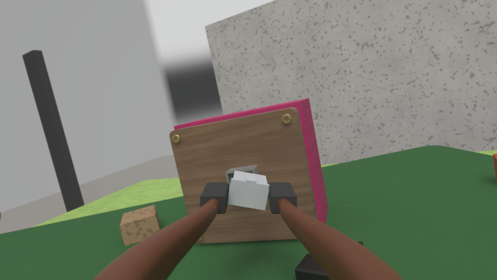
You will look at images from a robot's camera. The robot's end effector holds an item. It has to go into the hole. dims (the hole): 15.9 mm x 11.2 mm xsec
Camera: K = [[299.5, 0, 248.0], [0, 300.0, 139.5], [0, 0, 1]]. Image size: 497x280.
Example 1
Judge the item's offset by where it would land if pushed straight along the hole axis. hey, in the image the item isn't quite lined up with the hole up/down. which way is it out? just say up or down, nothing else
up
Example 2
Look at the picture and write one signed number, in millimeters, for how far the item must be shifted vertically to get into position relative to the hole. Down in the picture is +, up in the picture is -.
+8.0 mm
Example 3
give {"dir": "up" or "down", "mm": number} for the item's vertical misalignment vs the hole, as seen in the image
{"dir": "up", "mm": 8.0}
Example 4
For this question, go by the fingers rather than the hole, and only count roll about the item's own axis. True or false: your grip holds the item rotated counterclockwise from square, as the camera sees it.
False
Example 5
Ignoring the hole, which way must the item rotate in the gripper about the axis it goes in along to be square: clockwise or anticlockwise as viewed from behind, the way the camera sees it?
anticlockwise
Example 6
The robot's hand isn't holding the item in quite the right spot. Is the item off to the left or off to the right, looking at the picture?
It's off to the right.
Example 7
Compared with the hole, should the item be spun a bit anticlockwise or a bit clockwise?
anticlockwise
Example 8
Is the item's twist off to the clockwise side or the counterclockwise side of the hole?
clockwise
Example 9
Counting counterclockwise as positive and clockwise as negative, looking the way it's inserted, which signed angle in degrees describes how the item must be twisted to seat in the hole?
22°
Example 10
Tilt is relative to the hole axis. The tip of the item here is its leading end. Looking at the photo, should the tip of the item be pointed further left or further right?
It should be pointed further right.
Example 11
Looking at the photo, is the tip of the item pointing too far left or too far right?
It's pointing too far left.
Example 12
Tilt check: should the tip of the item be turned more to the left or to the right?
right
